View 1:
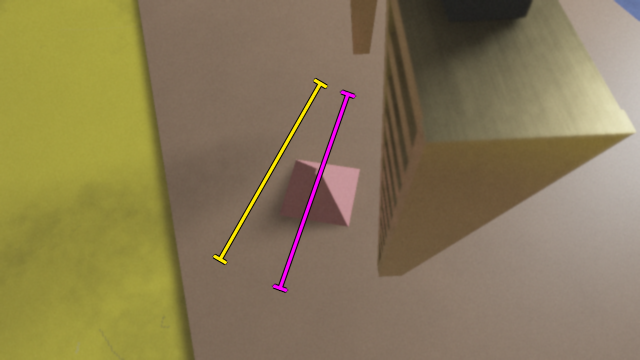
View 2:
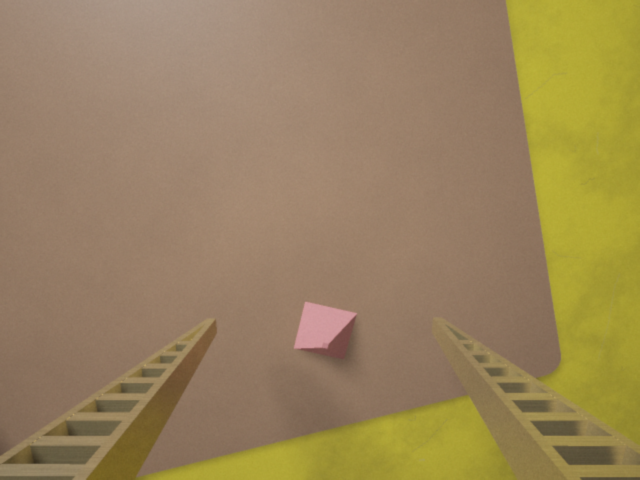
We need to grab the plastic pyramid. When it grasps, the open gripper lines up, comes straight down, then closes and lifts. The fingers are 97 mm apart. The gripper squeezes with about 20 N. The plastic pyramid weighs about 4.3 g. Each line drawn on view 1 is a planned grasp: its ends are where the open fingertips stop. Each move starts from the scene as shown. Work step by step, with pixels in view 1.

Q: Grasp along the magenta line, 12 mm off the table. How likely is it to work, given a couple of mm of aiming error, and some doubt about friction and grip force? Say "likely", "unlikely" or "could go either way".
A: Open fingertips: (280, 288) and (348, 94)
Way in: clear.
The fingers overlap it by 3 mm from their tips.
They meet a corner or a slope.
That's too steep for friction to hold.
Answer: unlikely

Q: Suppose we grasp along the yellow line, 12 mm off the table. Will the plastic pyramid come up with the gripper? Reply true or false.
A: Open fingertips: (220, 259) and (320, 83)
Way in: clear.
Between the pads: nothing. They close 11 mm short of it.
Answer: false
